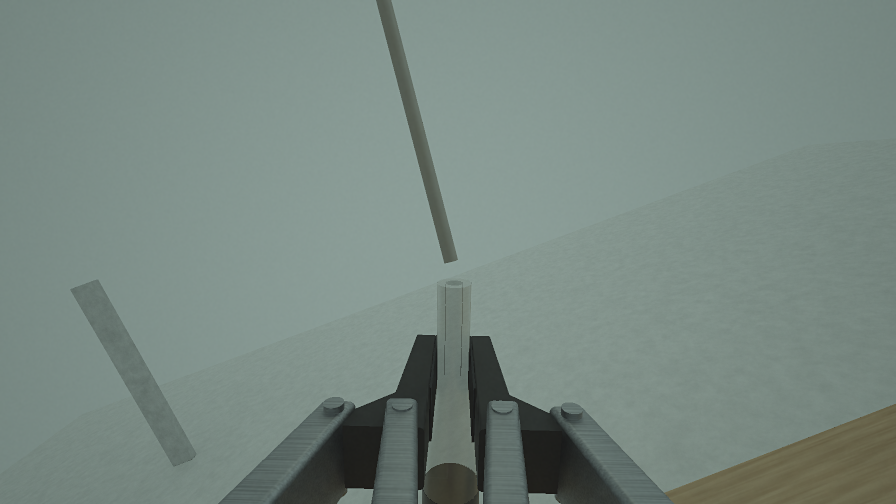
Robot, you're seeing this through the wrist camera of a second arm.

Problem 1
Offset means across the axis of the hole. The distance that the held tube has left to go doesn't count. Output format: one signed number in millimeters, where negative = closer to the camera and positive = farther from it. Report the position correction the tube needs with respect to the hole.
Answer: -2
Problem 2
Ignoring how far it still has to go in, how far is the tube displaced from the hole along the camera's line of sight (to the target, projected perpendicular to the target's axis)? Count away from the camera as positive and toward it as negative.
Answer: +2 mm
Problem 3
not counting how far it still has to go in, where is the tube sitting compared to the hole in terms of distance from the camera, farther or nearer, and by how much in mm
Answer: farther, 2 mm
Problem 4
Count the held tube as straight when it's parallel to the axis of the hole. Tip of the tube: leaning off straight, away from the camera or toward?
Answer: Toward
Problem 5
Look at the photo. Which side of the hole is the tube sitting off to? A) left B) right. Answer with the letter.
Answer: A
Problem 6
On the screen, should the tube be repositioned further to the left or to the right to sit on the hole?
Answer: It should be repositioned further to the right.
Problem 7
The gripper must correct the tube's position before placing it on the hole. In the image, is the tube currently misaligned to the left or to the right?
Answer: To the left
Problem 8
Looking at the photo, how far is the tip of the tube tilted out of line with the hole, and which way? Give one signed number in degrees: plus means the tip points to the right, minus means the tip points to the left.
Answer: 15.4°
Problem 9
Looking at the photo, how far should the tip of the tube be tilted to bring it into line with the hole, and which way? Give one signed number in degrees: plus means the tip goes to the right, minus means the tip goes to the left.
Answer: -15.4°
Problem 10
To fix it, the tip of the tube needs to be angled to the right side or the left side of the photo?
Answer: It needs to be angled to the left side.
